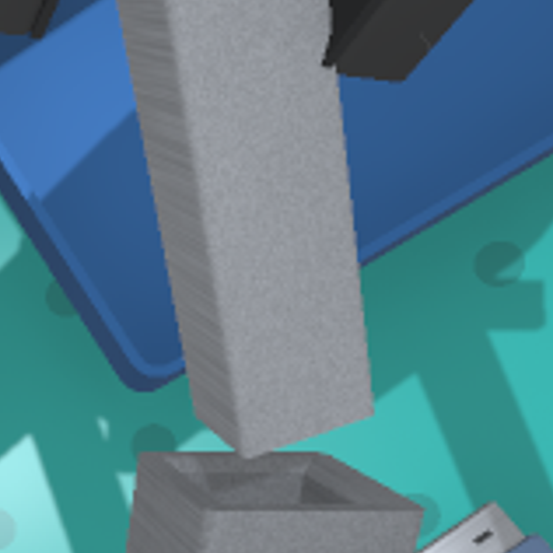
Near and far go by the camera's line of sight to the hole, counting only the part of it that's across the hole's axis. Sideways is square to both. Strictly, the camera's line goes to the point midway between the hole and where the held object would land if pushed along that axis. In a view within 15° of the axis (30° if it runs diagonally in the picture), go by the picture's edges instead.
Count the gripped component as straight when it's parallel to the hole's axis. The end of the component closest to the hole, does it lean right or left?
It leans right.
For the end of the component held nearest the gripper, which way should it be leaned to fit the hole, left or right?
right
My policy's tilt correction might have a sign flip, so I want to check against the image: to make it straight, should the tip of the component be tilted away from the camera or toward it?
The tip should be tilted toward the camera.
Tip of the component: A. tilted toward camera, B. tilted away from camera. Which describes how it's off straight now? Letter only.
B
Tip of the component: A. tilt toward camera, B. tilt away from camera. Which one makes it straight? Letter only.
A
